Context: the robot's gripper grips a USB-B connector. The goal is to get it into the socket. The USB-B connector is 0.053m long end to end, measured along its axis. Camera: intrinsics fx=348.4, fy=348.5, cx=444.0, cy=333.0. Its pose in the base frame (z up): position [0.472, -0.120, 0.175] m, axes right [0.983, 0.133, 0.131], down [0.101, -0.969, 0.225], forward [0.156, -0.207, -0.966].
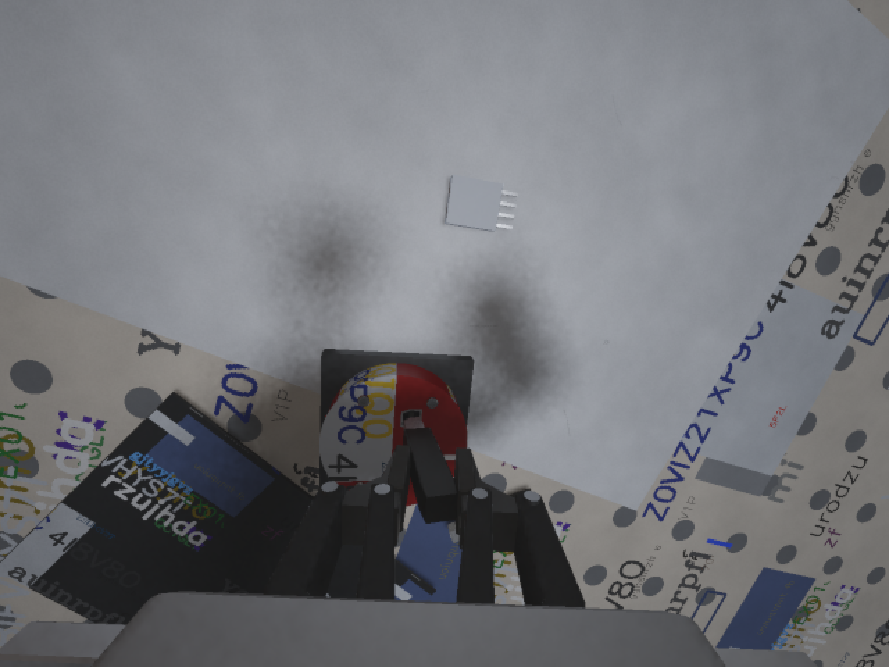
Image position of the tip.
(411, 425)

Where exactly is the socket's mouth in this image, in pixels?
(411, 419)

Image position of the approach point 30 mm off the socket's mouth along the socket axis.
(414, 455)

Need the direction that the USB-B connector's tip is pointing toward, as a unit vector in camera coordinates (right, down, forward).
[-0.26, -0.23, 0.94]

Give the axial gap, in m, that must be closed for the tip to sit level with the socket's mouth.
0.0058 m

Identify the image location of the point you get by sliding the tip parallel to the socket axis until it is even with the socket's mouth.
(411, 419)

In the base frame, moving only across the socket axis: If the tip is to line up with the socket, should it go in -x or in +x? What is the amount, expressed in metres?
0.0000 m

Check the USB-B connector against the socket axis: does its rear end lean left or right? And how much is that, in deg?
Right, 8 degrees

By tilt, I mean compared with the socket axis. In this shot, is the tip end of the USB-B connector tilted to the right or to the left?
It's tilted to the left.

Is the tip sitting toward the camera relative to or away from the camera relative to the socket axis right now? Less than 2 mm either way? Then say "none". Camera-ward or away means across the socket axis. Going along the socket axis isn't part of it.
none

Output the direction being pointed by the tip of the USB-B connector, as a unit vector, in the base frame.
[-0.13, -0.01, -0.99]

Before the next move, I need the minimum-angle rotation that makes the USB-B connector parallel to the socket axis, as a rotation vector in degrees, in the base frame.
[0, -8, 0]

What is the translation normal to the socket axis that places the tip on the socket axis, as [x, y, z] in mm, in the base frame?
[0.0, 0.0, 0.0]

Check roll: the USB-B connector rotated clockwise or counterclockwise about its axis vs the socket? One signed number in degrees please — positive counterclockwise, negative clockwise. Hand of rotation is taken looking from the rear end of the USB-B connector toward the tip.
2
